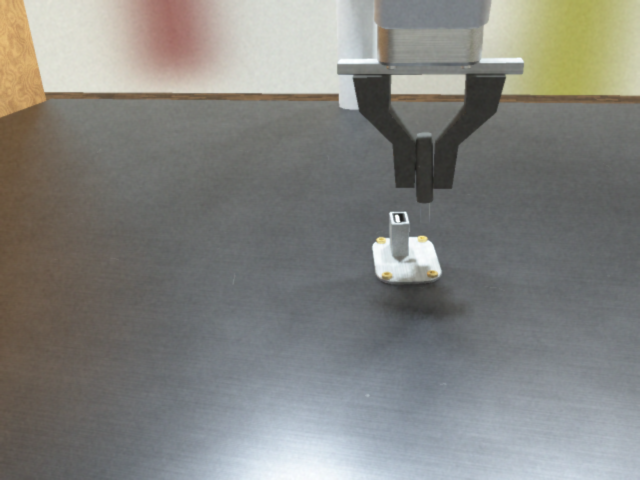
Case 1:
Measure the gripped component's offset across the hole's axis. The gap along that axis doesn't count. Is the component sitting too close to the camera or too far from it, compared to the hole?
Too close

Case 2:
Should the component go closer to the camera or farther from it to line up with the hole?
Farther

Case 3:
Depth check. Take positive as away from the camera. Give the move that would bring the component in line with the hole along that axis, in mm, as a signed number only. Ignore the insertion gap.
+7

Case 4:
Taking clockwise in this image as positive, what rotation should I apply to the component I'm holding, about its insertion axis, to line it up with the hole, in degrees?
-8°

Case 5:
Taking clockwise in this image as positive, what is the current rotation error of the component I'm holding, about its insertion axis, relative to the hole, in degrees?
+8°

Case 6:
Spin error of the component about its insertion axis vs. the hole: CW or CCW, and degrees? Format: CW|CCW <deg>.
CW 8

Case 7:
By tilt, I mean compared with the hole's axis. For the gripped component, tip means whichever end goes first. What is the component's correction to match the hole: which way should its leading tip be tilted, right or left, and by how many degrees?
Left, 2 degrees

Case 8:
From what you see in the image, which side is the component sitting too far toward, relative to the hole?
The right
